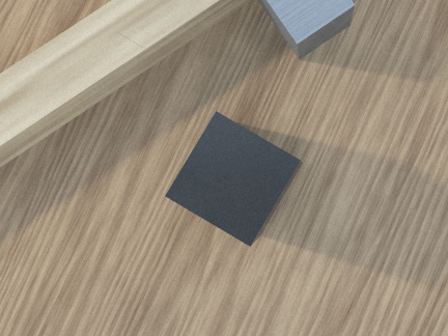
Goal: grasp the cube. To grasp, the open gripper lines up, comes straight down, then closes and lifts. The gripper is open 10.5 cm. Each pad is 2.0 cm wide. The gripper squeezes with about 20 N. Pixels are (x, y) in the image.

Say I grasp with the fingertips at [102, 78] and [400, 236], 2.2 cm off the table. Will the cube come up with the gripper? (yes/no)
yes
